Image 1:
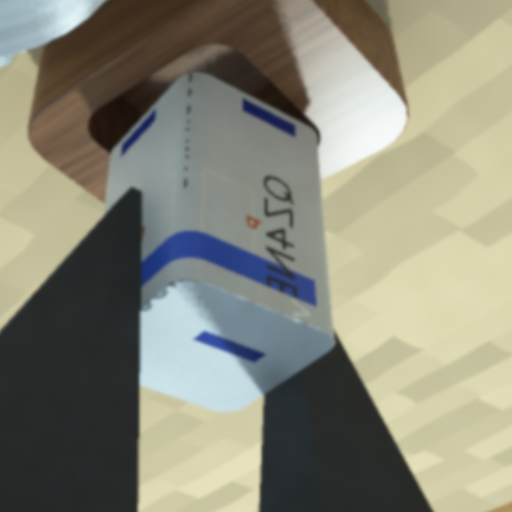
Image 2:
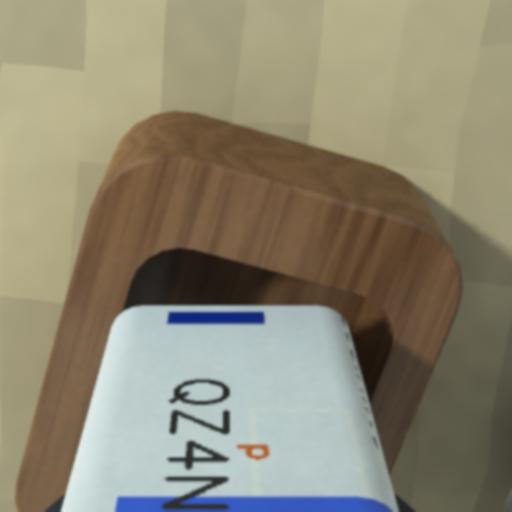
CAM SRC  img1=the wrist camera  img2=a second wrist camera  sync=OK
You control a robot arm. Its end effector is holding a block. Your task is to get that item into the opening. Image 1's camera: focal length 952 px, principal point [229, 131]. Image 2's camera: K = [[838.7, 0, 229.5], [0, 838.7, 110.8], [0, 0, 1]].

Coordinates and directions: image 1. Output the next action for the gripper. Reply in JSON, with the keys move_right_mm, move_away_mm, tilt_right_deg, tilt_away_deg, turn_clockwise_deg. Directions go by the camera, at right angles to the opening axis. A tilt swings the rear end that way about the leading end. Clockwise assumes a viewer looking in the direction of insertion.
{"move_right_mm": -1.2, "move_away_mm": 0.1, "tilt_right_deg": 1, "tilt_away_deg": -1, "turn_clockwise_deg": 17}
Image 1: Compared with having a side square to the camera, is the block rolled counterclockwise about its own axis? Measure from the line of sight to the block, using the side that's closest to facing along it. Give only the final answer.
No
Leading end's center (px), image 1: [212, 147]
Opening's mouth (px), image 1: [205, 134]
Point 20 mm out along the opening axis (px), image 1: [205, 227]
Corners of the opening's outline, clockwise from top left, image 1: [72, 124], [220, 32], [334, 143], [193, 218]
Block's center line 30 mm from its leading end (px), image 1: [209, 302]
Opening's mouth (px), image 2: [238, 387]
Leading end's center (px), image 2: [230, 410]
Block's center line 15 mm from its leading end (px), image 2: [230, 503]
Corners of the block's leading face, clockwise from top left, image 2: [109, 305], [350, 305], [342, 509], [117, 509]
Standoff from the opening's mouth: 3.3 mm
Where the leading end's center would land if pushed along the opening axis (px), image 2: [230, 393]
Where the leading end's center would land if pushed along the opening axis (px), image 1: [212, 133]
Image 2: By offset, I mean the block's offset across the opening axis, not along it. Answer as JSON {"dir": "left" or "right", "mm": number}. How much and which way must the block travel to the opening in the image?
{"dir": "right", "mm": 0.9}
